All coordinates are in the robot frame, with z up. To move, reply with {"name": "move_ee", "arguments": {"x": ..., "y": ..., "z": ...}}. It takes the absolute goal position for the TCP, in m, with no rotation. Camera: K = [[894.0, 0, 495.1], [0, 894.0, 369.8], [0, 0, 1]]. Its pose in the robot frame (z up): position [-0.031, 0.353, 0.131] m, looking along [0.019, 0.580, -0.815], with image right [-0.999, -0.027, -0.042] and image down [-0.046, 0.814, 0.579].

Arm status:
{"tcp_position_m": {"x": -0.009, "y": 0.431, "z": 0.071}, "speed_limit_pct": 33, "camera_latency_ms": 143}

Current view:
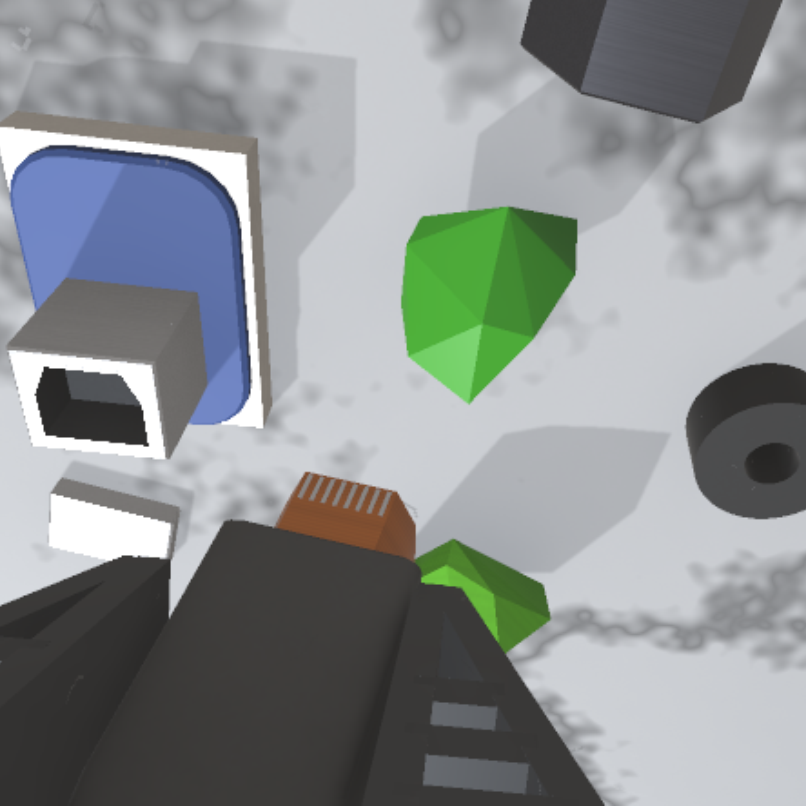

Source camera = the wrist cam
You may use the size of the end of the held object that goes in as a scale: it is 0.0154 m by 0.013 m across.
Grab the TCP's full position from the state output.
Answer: {"x": -0.009, "y": 0.431, "z": 0.071}
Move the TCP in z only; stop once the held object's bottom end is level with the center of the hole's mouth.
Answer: {"name": "move_ee", "arguments": {"x": -0.009, "y": 0.431, "z": 0.045}}
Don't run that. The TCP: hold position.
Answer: {"name": "move_ee", "arguments": {"x": -0.009, "y": 0.431, "z": 0.071}}
